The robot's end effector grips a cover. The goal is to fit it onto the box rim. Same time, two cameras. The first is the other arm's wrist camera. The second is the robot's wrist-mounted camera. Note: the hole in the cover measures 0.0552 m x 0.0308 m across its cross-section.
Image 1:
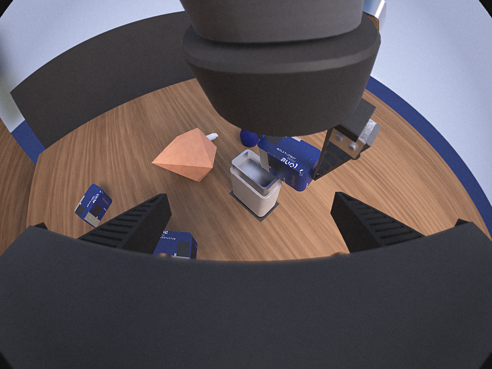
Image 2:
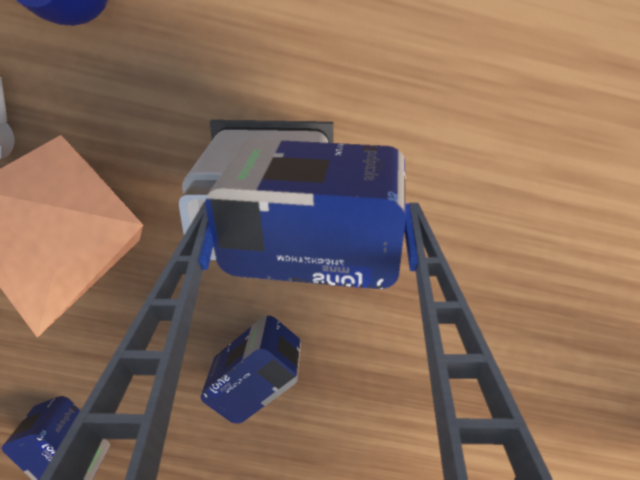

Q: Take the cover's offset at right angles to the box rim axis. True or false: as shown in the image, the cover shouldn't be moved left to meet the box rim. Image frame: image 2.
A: False
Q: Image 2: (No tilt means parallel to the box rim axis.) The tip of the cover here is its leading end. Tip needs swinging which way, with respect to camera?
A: Away from the camera.
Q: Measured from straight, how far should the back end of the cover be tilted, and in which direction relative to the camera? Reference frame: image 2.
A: 8°, toward the camera
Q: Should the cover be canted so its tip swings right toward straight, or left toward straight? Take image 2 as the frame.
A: Left
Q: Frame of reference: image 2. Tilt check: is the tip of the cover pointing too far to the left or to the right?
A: right
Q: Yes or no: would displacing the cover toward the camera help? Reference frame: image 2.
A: No
